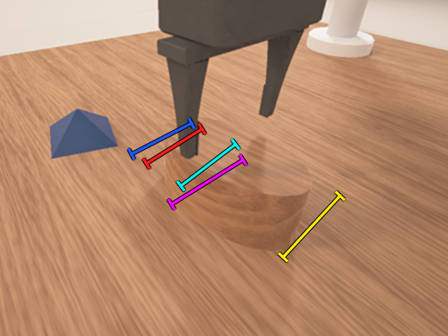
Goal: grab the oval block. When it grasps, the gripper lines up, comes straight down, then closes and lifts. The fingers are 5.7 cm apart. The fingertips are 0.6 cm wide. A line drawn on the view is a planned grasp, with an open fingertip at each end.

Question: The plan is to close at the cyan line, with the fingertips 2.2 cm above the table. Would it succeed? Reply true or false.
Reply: true
